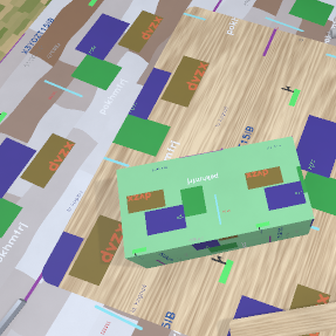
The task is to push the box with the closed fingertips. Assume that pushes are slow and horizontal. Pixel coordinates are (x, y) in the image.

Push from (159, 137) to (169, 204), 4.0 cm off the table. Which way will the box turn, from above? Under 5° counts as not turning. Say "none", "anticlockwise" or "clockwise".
anticlockwise

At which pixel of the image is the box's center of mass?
(218, 203)
